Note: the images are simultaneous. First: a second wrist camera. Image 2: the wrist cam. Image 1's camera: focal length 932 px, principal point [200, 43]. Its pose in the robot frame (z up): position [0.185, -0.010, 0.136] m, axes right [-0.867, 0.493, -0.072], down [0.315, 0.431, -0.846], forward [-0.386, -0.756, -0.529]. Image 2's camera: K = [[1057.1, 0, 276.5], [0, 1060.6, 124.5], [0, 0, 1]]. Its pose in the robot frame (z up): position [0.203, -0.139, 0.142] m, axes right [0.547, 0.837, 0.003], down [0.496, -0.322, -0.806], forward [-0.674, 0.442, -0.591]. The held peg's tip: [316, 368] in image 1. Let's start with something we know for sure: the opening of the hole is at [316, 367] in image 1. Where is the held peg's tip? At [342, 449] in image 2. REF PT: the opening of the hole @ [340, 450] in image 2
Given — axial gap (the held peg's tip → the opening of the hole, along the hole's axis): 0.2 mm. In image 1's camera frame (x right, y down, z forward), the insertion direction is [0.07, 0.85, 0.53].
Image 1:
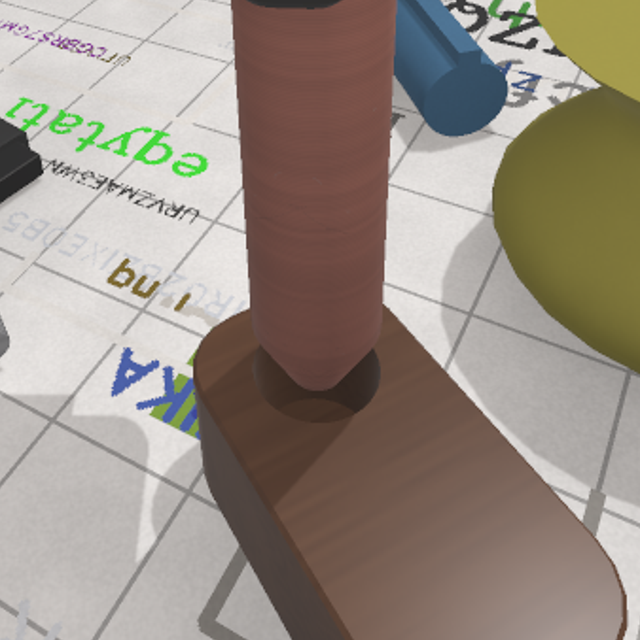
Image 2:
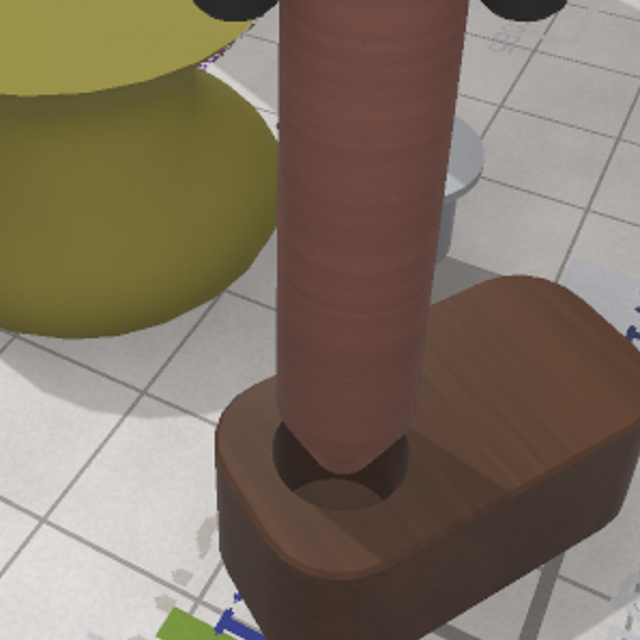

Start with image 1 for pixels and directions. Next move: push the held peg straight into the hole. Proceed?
Yes. It's lined up and straight, so slide it straight in.
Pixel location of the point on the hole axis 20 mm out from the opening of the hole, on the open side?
[315, 268]
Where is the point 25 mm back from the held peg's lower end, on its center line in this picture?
[315, 241]
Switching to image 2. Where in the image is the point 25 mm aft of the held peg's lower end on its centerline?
[351, 317]
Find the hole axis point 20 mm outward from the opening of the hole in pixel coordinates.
[347, 347]
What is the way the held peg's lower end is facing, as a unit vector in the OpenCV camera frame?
[-0.01, 0.81, 0.59]
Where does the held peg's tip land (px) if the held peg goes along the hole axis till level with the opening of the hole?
[342, 450]
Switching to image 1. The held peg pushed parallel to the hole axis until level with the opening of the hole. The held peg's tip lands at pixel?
[316, 368]
